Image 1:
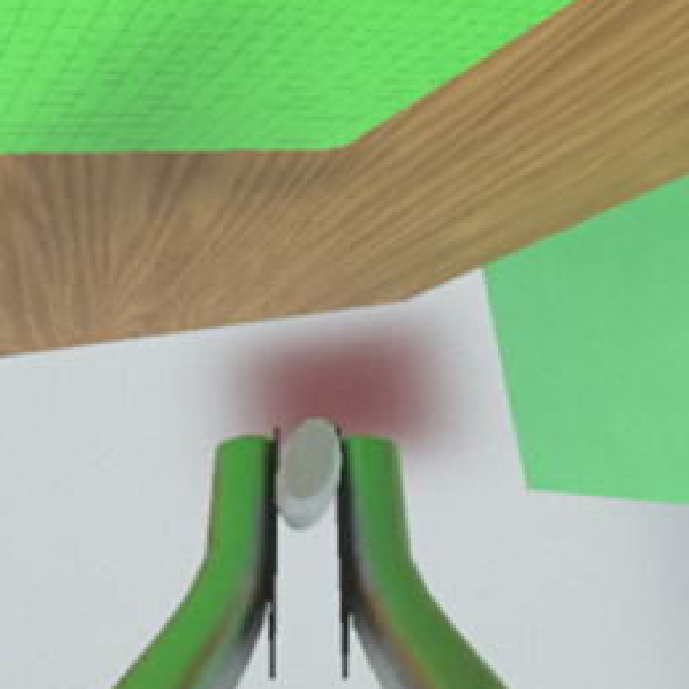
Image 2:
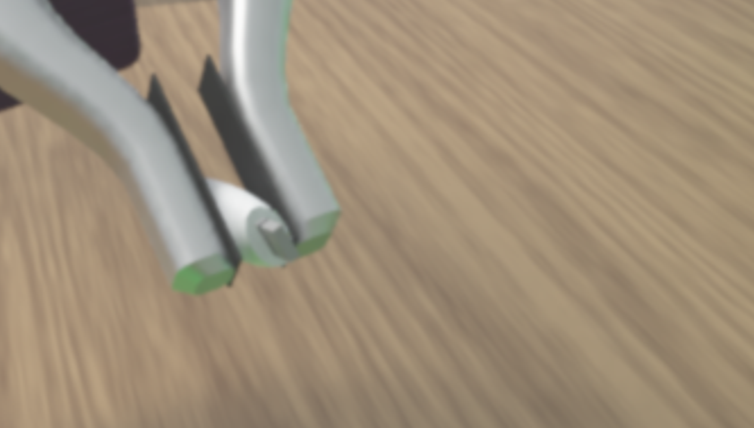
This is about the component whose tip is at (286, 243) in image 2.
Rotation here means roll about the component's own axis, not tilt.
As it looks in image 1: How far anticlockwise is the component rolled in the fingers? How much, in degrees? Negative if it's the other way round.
-16

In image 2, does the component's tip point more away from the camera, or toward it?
toward

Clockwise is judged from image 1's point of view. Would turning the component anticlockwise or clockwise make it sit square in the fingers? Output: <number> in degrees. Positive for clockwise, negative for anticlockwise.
-16
